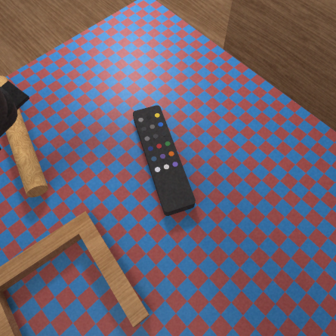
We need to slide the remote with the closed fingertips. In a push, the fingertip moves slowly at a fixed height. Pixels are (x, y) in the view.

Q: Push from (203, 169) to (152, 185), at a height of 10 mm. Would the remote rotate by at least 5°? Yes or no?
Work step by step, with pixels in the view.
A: In the view, it goes mostly left.
The center of mass is at (161, 156).
The push's line passes below the center of mass.
Pushing left, below the center of mass, turns it clockwise.
Answer: Yes
